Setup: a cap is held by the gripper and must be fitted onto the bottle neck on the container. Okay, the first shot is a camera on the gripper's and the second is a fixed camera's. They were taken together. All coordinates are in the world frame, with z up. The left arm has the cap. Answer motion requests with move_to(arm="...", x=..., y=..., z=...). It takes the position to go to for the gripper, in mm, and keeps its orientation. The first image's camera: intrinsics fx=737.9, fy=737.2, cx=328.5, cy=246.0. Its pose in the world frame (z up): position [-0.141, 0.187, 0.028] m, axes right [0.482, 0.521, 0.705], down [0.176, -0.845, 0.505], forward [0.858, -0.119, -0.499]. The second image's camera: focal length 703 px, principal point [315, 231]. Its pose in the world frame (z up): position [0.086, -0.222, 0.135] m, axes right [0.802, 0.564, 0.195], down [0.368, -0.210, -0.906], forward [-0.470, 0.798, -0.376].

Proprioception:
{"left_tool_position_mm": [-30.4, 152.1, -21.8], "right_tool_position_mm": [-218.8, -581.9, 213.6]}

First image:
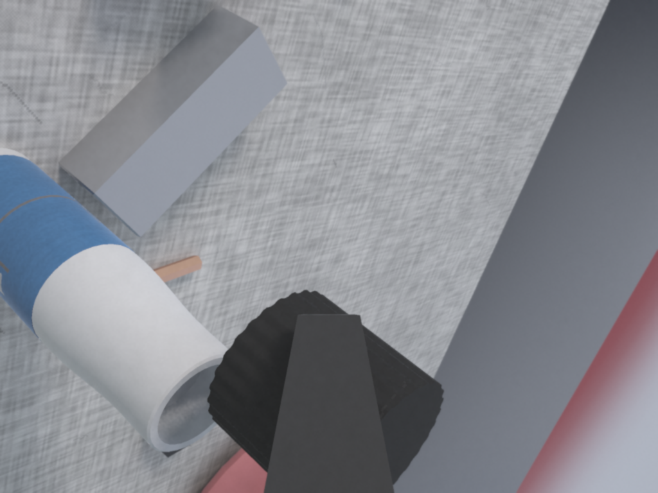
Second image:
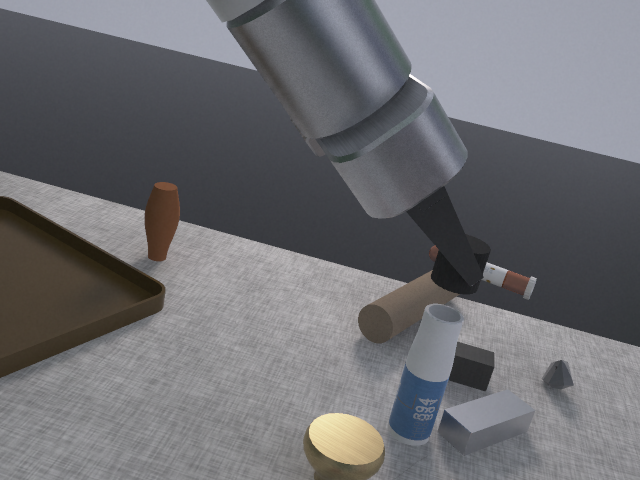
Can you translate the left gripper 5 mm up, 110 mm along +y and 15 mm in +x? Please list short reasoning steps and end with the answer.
Now at [-30.4, 152.1, -21.8]
Move by [15.0, 110.0, 5.0]
x: -30.4 + 15.0 = -15.4
y: 152.1 + 110.0 = 262.1
z: -21.8 + 5.0 = -16.8
=> move_to(arm="left", x=-15.4, y=262.1, z=-16.8)
